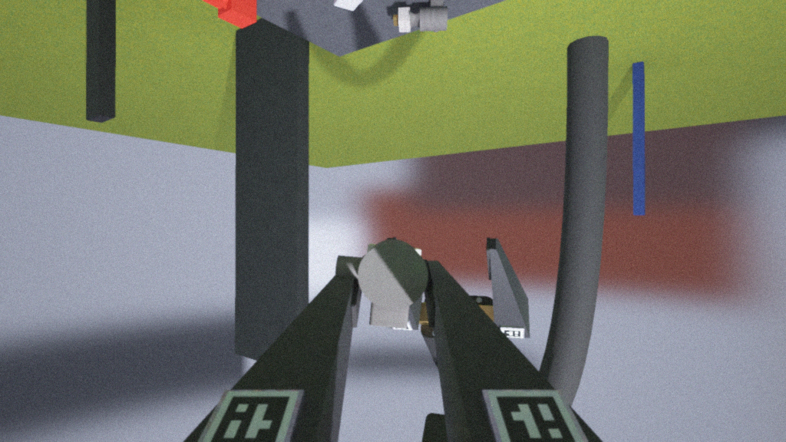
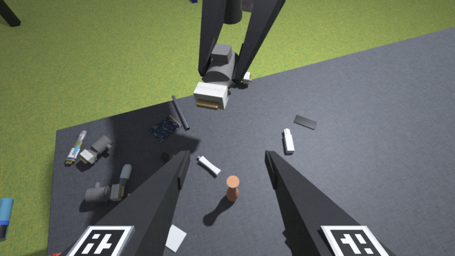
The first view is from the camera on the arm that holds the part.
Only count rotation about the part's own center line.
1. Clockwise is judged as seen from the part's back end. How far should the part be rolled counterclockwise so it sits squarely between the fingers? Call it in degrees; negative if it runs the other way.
5

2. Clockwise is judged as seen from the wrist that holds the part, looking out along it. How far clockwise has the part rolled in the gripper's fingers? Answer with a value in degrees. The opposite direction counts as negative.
5

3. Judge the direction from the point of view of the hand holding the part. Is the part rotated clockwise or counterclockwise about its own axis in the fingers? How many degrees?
5° clockwise
